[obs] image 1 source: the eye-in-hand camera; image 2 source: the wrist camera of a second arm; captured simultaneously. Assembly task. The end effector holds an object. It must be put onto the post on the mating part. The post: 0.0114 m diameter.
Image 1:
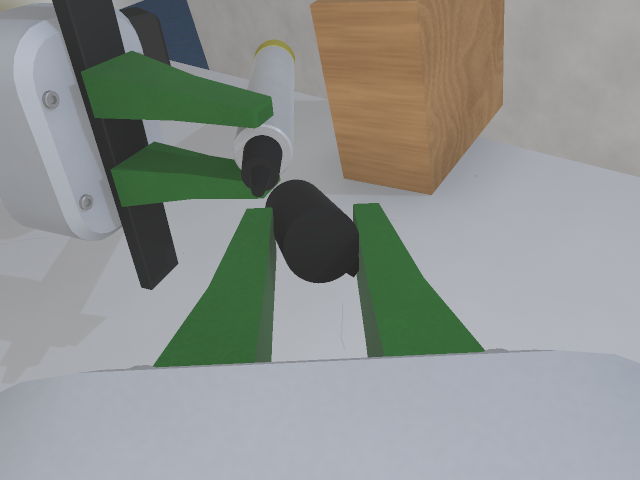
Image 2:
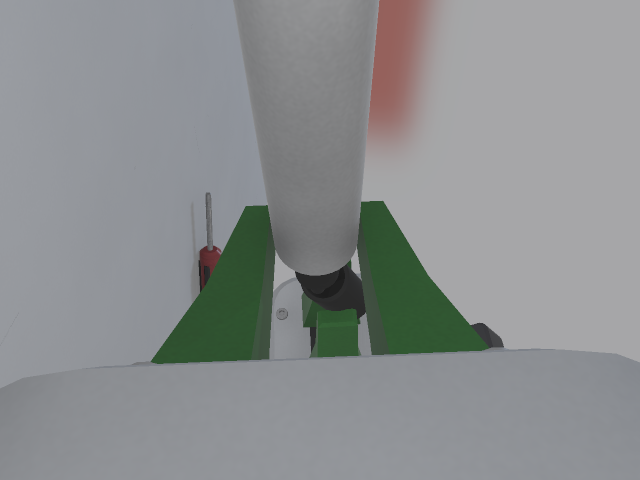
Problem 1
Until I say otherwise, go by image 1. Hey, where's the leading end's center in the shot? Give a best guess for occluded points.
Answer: (295, 209)

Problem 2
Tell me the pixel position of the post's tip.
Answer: (257, 191)

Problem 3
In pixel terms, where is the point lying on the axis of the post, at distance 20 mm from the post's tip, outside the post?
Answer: (252, 234)

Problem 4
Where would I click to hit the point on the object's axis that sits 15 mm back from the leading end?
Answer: (307, 226)

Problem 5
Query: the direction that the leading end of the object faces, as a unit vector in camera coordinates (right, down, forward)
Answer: [-0.21, -0.28, 0.94]

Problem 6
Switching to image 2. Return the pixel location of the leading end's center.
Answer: (324, 277)

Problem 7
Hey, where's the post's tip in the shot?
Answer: (317, 287)

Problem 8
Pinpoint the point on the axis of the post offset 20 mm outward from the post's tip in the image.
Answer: (319, 319)

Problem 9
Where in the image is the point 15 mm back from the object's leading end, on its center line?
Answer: (338, 289)

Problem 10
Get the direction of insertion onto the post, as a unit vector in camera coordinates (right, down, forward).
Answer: [-0.01, -0.52, -0.85]

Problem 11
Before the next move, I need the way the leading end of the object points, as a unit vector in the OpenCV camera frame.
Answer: [-0.29, -0.31, -0.90]

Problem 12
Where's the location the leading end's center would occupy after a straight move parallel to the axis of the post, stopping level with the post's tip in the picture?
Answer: (323, 253)

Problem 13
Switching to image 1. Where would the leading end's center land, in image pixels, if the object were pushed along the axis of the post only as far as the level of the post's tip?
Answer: (295, 182)

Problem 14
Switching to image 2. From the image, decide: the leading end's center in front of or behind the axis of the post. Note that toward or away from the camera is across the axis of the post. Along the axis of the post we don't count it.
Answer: Behind

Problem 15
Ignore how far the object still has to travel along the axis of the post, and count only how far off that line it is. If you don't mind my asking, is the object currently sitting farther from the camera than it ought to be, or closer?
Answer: farther

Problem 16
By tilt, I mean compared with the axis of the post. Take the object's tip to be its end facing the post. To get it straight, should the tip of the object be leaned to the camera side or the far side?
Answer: Lean it 12° to the far side.

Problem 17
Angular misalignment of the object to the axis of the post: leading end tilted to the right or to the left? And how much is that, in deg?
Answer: 16° left

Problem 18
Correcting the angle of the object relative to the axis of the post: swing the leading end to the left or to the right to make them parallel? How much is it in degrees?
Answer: 16° right

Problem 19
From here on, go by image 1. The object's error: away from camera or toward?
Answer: Toward the camera.
